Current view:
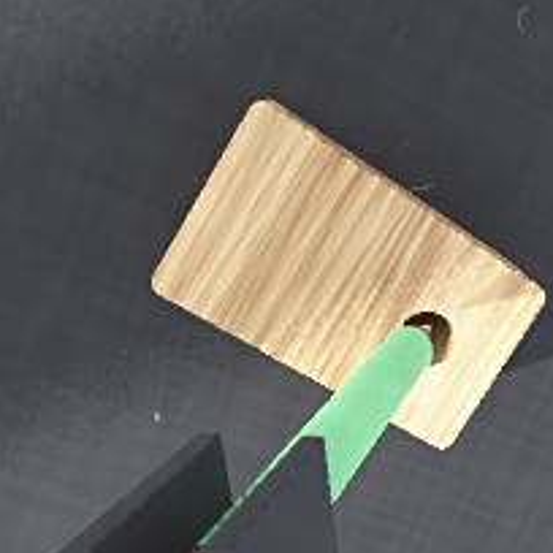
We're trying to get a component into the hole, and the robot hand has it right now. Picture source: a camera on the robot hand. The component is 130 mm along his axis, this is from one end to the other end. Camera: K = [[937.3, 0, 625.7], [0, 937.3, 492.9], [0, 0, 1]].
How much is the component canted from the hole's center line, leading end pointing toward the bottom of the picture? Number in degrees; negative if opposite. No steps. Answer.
-1
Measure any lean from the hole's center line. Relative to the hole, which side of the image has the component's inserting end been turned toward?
Right
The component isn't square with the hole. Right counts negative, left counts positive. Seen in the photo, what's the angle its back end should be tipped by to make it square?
-18°
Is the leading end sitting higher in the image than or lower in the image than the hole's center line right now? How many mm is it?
4.5 mm higher
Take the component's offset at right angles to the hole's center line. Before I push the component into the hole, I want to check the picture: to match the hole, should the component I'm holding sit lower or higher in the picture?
lower
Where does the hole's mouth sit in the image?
[428, 339]
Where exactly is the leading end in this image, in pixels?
[427, 326]
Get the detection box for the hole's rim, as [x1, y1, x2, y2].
[399, 311, 455, 366]
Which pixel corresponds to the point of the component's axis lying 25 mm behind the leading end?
[402, 357]
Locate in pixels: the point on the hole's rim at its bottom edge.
[430, 366]
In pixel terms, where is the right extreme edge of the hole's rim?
[455, 337]
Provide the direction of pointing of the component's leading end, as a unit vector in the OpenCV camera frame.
[0.01, -0.42, 0.91]
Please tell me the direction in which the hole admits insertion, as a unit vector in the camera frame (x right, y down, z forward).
[-0.30, -0.38, 0.88]
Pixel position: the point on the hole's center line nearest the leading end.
[431, 345]
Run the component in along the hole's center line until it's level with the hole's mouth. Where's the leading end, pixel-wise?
[424, 320]
